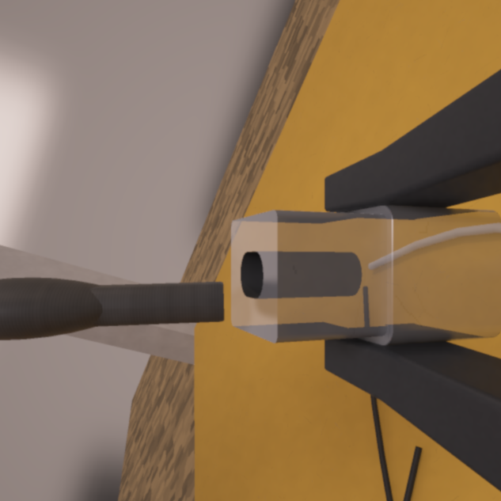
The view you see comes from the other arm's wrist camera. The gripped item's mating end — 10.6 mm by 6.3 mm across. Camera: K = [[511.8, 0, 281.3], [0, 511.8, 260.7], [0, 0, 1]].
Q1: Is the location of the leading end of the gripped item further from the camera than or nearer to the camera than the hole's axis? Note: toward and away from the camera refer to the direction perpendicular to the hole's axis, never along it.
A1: Further

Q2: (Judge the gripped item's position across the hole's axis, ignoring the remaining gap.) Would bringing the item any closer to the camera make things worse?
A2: No
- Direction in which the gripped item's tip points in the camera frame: [0.99, -0.02, 0.12]

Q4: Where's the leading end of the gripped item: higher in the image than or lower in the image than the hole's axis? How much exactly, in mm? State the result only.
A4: Lower, 4 mm

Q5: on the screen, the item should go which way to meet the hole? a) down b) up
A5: b
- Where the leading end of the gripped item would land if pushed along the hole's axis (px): (247, 300)
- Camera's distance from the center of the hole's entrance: 8.6 cm

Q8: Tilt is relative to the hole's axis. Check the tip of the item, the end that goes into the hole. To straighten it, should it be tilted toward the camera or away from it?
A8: Away from it

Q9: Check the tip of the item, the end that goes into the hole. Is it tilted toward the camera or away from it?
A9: Toward the camera
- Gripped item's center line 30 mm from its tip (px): (35, 307)
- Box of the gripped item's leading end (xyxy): [223, 282, 224, 320]
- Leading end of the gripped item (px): (223, 301)
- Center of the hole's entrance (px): (251, 274)
